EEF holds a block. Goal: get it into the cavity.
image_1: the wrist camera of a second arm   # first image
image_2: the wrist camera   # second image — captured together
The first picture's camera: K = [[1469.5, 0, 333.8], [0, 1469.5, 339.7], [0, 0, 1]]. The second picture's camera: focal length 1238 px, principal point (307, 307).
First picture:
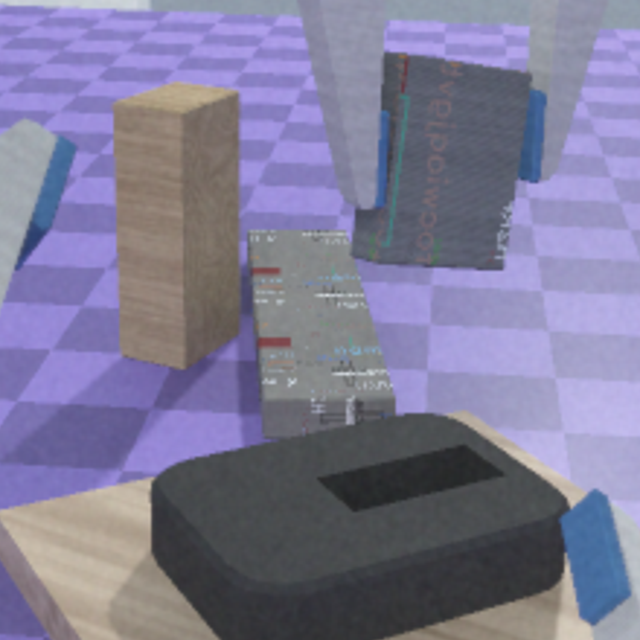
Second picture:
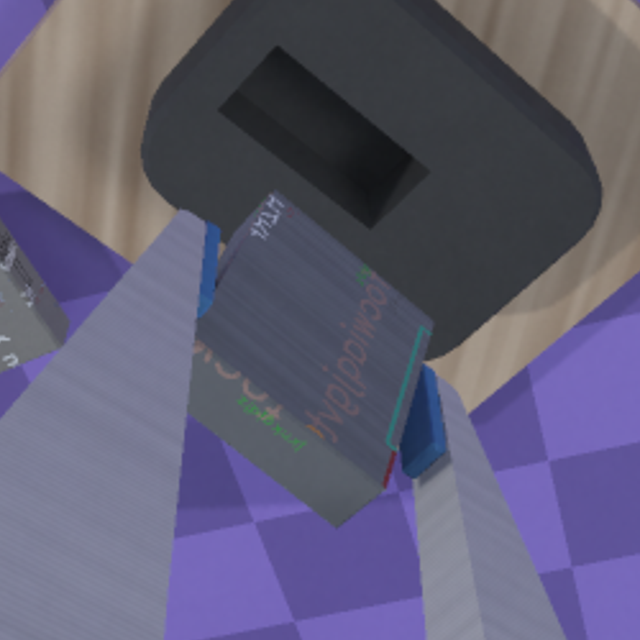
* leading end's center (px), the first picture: (427, 264)
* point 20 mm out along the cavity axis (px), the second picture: (328, 202)
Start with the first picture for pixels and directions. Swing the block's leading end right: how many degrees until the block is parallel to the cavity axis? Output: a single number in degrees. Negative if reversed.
4.8
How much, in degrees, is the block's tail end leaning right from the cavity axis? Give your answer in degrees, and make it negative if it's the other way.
4.8
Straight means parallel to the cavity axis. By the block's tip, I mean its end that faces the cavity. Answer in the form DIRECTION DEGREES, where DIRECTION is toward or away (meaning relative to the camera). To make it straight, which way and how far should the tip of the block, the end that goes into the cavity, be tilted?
away 13.0
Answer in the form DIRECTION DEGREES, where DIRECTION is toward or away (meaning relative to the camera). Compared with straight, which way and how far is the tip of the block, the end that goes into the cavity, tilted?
toward 13.0
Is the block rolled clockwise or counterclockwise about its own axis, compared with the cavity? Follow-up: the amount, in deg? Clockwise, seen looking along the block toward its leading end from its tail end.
counterclockwise, 3.1°
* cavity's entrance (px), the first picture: (412, 476)
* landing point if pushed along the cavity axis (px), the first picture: (416, 478)
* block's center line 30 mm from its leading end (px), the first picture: (452, 87)
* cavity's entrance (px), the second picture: (325, 141)
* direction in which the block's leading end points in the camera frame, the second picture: [0.24, -0.52, 0.82]
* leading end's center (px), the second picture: (335, 275)
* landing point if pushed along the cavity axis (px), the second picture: (329, 135)
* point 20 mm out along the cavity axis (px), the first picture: (417, 375)
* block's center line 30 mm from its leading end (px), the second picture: (275, 412)
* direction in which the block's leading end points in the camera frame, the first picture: [-0.13, 0.98, 0.16]
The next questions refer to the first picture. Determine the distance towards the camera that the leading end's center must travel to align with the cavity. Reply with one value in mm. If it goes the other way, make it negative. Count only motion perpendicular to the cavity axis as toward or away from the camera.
-0.8
